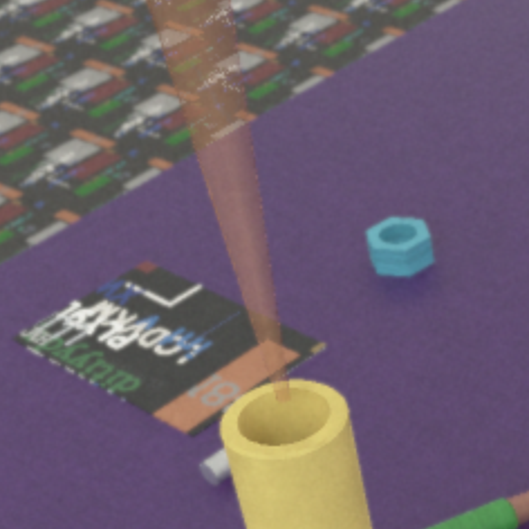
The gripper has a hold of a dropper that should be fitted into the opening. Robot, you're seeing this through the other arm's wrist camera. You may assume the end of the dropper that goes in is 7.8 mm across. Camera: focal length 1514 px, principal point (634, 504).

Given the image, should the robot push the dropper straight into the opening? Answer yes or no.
Yes. It's lined up and straight, so slide it straight in.
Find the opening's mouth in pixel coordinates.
(283, 416)
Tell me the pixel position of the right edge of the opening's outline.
(329, 406)
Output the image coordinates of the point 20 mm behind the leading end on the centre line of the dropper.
(247, 244)
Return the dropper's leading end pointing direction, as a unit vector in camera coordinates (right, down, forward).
[0.03, 0.75, 0.66]
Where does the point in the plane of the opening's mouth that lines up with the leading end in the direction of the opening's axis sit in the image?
(288, 419)
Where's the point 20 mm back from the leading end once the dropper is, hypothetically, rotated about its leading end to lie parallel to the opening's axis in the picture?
(247, 244)
